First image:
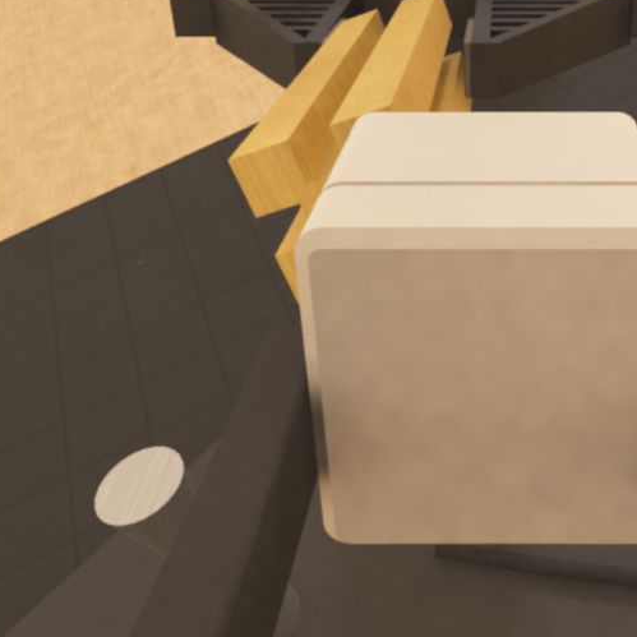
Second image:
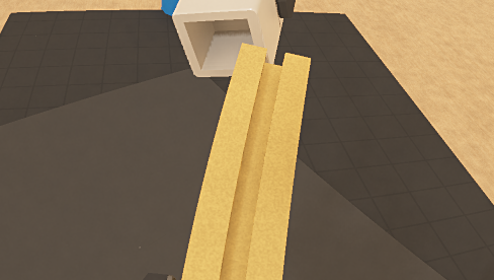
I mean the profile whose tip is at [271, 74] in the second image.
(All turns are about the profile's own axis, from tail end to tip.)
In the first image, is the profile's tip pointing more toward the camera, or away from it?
toward
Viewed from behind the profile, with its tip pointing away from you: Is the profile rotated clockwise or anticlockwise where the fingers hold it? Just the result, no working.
clockwise
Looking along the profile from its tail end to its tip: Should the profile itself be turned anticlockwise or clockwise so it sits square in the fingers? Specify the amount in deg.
anticlockwise, 19 degrees
